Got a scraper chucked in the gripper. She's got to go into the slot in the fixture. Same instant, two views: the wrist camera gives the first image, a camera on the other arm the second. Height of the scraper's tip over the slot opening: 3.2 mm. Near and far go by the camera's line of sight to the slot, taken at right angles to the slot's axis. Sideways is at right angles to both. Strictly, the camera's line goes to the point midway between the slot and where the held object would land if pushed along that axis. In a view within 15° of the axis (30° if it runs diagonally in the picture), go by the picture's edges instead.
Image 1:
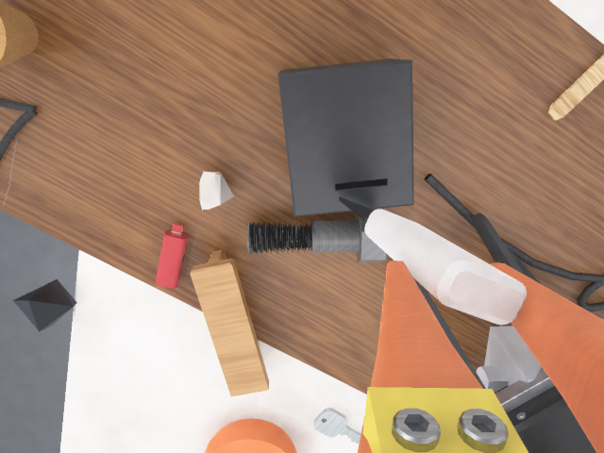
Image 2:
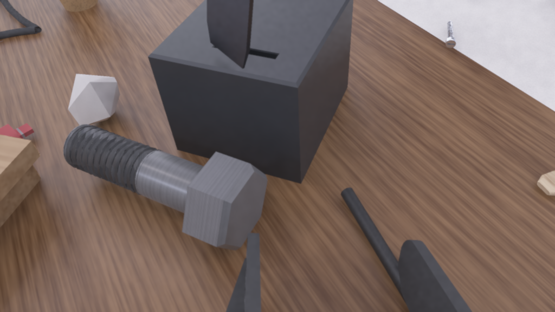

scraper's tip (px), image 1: (357, 204)
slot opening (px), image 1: (361, 184)
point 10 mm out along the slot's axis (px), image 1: (364, 190)
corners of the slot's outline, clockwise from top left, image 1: (335, 184), (386, 179), (387, 185), (335, 190)
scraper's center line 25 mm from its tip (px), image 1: (371, 214)
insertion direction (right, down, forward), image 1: [-0.02, -0.37, 0.93]
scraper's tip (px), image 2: (226, 55)
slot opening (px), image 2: (245, 50)
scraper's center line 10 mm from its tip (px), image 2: (227, 29)
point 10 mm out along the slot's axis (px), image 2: (242, 26)
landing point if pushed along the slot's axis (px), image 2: (228, 62)
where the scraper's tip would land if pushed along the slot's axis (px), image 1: (356, 202)
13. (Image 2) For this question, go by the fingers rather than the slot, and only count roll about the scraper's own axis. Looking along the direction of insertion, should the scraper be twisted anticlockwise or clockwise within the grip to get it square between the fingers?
anticlockwise
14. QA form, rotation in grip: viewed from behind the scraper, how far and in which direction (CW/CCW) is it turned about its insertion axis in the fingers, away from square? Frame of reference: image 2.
21° CW
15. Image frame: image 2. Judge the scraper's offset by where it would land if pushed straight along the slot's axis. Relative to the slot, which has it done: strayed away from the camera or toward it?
toward
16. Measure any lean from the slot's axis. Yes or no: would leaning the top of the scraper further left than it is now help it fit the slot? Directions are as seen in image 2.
yes
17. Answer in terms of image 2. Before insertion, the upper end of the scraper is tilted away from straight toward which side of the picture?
Right
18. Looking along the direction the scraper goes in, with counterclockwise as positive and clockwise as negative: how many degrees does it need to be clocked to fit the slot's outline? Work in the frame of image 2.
29°
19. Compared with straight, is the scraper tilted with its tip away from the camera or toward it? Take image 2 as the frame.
It's tilted with its tip toward the camera.
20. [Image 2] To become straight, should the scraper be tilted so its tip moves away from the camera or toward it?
It should be tilted so its tip moves away from the camera.
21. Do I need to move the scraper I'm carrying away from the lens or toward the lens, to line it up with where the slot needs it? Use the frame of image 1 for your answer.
I need to move it toward the lens.
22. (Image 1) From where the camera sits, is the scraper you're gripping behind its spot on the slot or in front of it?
Behind
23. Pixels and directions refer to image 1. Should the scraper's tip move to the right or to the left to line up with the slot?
right
